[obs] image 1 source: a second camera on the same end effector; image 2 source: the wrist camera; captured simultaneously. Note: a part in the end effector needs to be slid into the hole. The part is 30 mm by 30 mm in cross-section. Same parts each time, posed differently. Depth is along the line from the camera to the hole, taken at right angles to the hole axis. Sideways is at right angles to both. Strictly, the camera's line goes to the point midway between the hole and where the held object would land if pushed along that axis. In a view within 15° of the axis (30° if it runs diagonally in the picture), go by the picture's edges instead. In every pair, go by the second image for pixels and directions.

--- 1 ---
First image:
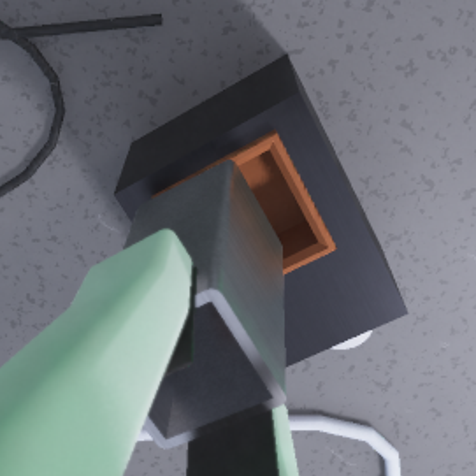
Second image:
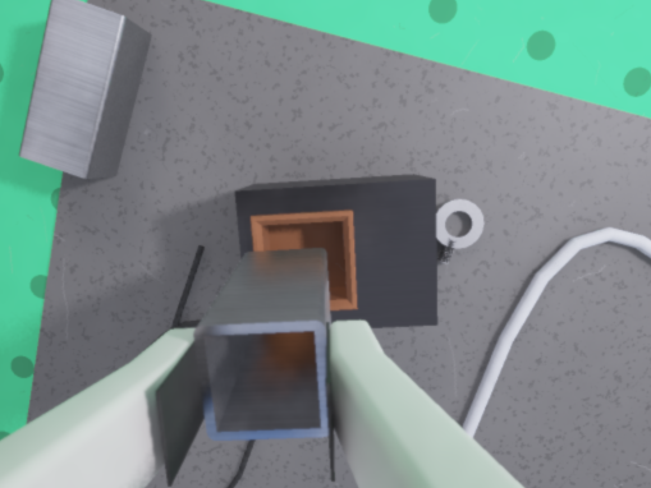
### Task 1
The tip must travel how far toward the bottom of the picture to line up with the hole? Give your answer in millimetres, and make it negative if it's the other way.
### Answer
-8

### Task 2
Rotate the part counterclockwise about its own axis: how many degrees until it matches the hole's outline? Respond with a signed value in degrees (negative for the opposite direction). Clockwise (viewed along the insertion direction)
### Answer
0

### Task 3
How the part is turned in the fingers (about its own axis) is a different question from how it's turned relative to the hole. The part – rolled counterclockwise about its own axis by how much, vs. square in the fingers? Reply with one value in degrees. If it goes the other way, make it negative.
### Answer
0

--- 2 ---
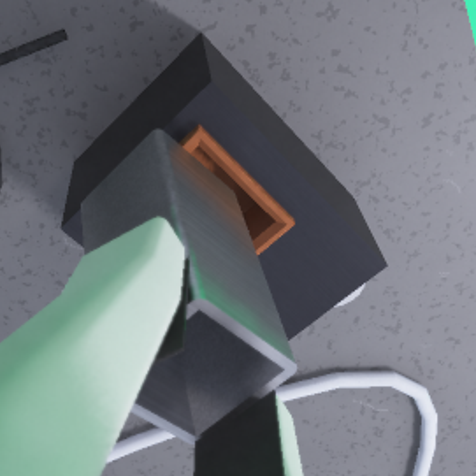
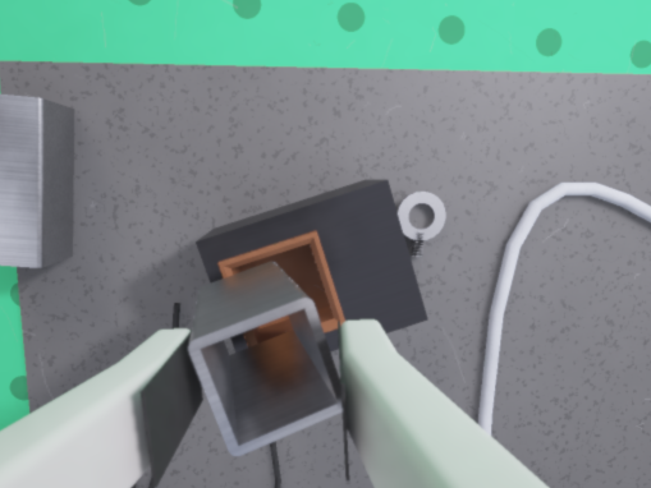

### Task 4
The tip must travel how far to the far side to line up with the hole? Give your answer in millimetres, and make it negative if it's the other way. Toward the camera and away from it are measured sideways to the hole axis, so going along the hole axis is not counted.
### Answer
-7

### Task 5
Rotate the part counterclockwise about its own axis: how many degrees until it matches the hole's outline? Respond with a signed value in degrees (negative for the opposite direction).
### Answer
-1

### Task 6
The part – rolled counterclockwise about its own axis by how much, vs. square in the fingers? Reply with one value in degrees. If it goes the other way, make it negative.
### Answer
+15

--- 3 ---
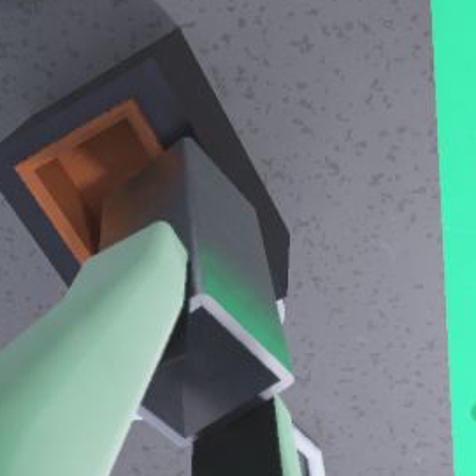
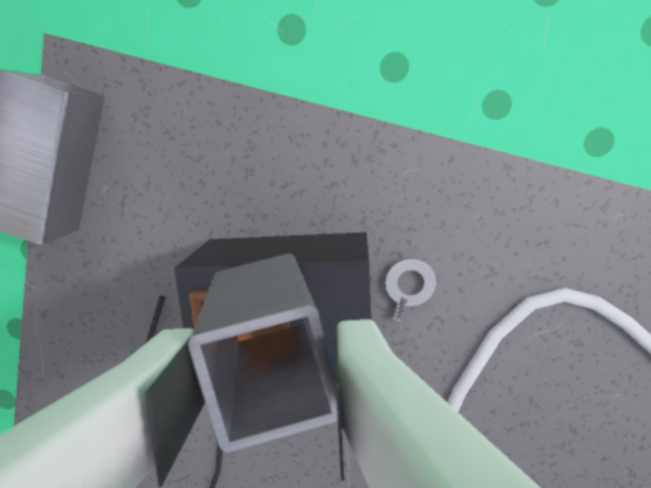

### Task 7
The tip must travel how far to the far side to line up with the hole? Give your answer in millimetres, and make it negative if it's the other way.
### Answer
+20

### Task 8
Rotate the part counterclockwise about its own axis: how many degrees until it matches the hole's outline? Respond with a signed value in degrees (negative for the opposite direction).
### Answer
-9

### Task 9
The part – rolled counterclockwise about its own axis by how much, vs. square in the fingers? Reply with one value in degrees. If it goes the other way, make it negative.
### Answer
+10

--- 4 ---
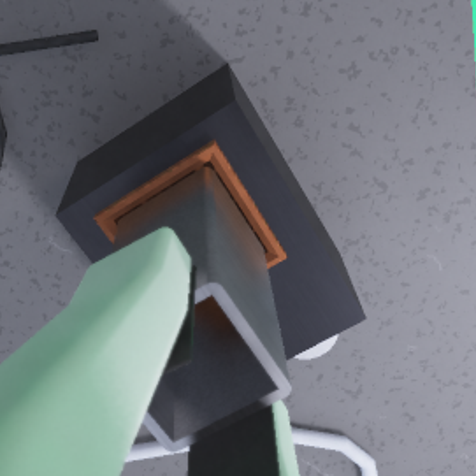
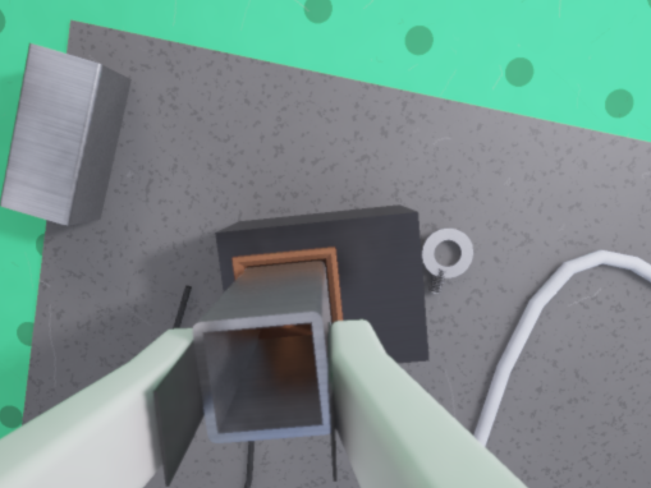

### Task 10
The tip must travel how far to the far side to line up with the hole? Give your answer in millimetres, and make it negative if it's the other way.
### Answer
0

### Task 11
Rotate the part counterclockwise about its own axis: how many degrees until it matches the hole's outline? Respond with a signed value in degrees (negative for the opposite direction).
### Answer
0

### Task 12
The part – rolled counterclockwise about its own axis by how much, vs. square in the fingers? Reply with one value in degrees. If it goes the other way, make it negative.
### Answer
+3
